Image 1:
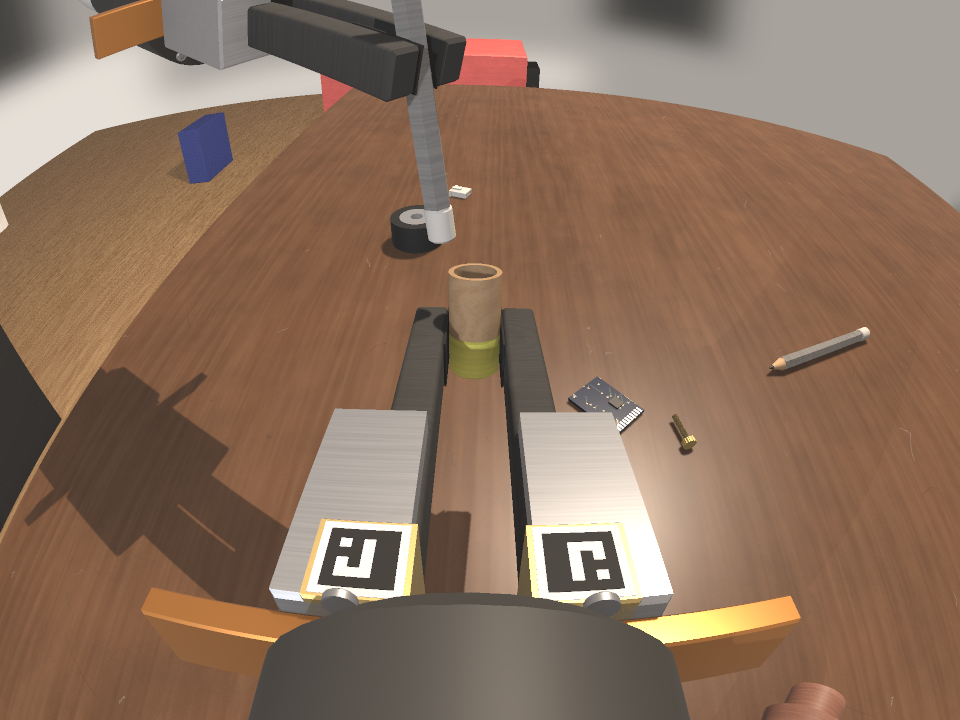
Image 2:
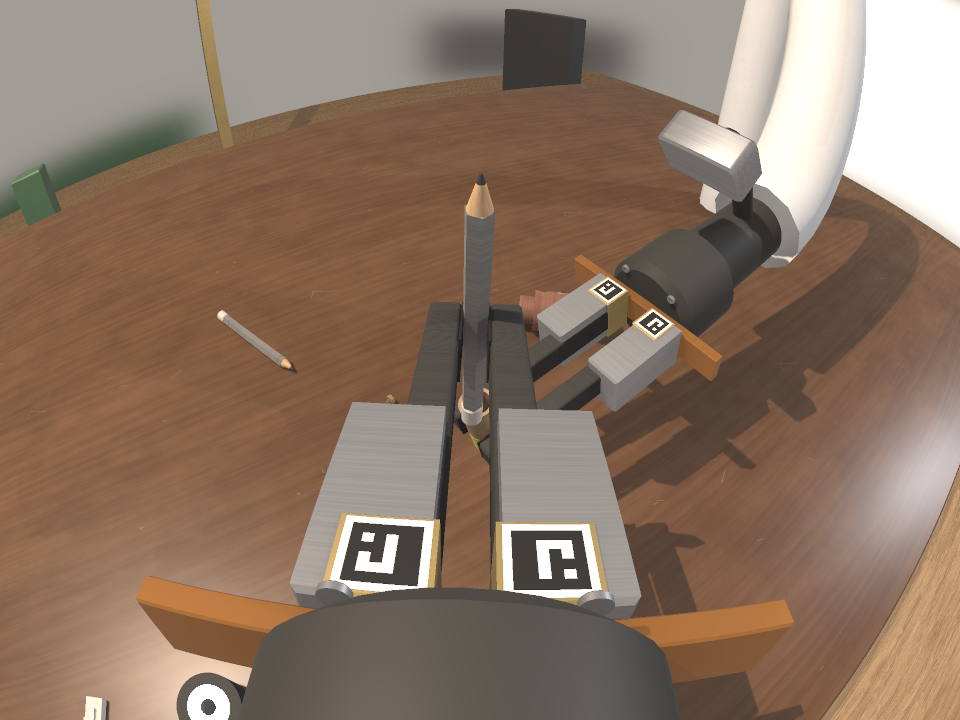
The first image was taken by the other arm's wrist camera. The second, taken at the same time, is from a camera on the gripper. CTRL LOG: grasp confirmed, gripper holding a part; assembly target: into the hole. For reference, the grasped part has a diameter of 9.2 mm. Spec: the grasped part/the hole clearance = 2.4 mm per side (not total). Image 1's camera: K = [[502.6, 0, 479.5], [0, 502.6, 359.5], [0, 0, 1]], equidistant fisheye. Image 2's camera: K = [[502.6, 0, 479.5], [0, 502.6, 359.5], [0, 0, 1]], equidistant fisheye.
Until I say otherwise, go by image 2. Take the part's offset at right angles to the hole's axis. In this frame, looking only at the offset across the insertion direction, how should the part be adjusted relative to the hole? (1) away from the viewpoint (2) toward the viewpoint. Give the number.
1
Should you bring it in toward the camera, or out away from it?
Out away from it
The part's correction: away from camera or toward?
Away from the camera.
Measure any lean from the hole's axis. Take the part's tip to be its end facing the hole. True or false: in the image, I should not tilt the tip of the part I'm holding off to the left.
True
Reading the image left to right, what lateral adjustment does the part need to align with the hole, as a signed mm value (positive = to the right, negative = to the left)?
+4.3 mm
